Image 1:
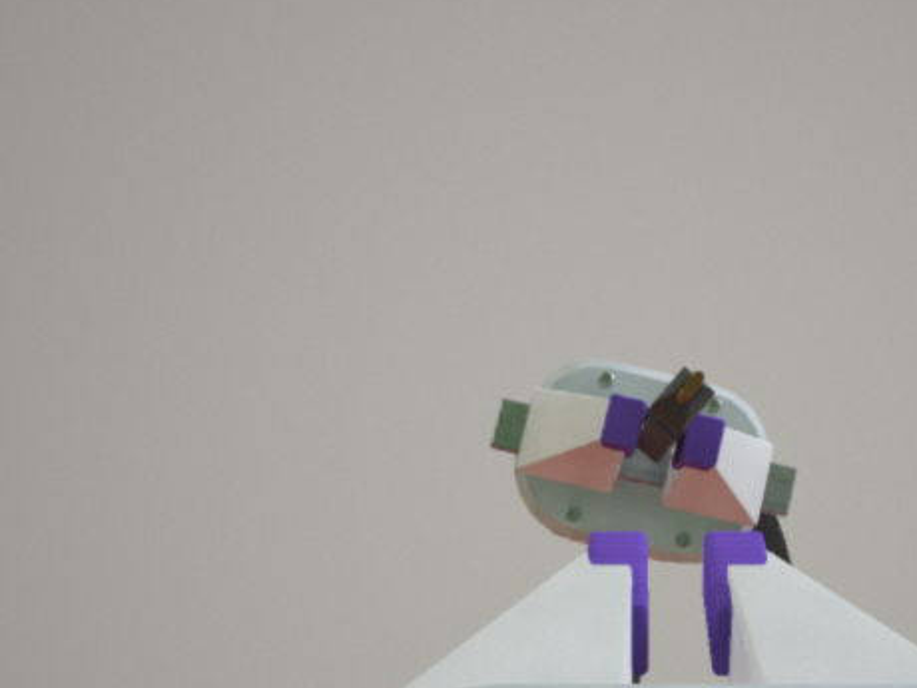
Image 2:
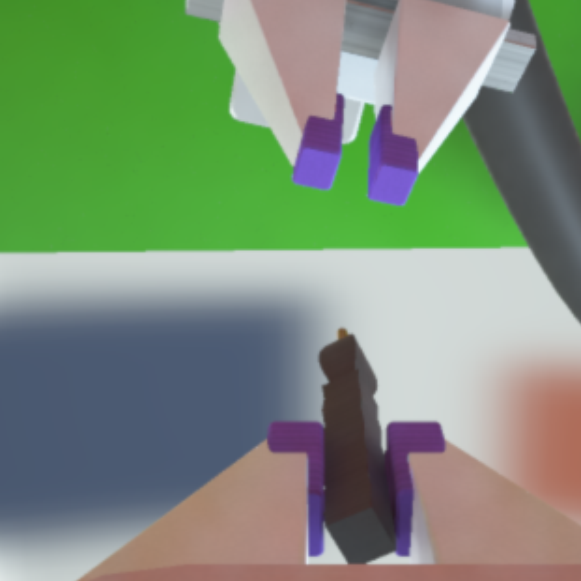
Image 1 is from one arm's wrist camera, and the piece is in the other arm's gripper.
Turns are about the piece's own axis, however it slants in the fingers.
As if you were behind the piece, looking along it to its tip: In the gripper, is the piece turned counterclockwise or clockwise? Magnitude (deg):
27.0° counterclockwise

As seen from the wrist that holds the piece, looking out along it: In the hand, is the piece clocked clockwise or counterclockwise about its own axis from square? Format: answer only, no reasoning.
Counterclockwise

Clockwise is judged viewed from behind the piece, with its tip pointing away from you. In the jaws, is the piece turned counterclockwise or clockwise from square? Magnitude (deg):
27.0° counterclockwise

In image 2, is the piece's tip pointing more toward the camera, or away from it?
Away
